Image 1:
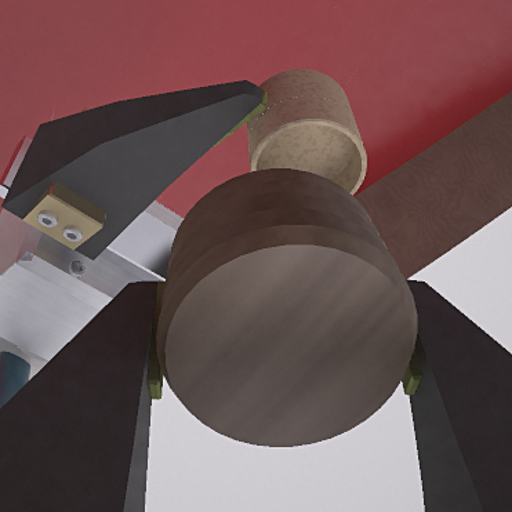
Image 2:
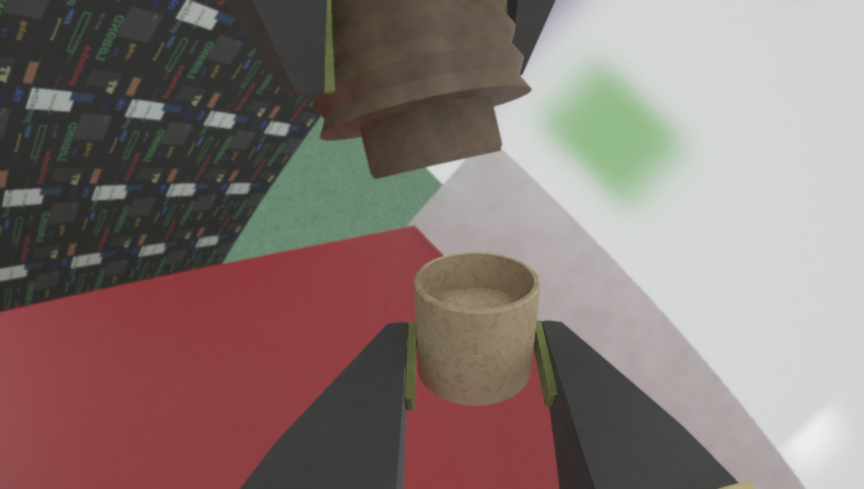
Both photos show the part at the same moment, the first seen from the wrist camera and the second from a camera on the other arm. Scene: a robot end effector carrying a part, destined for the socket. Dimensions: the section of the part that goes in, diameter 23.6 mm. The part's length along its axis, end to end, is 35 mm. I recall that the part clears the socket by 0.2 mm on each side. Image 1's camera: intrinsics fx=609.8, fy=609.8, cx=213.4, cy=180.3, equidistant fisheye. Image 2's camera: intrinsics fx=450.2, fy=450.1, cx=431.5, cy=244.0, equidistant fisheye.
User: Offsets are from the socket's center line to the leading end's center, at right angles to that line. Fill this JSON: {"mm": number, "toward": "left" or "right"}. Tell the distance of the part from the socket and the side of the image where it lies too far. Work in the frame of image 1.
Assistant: {"mm": 9.7, "toward": "left"}

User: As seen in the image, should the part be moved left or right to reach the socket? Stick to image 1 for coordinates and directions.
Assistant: Right

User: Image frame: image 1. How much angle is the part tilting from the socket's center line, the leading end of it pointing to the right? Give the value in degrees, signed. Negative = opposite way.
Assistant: -3

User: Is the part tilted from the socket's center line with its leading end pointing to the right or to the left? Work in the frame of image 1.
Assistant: Left

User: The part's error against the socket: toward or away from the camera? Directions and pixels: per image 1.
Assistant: Toward

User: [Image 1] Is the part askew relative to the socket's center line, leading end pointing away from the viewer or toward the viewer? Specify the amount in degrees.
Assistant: Away, 18°

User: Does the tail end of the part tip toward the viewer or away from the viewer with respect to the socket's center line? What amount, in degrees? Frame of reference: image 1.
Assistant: Toward, 18°

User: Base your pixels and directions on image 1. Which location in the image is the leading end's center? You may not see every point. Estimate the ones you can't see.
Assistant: [272, 248]

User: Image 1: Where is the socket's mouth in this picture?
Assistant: [309, 170]

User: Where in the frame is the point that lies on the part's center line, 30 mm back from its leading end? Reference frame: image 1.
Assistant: [287, 336]

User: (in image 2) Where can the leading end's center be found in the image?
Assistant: [437, 164]

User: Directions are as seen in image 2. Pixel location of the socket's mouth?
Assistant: [477, 277]

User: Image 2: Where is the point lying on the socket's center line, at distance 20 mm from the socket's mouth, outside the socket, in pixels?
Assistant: [478, 185]

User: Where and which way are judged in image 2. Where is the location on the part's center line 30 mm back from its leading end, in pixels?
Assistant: [399, 5]

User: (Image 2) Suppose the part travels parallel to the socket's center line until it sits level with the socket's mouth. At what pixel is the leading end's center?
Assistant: [440, 293]

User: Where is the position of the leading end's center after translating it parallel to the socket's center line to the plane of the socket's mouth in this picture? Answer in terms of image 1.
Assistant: [265, 168]
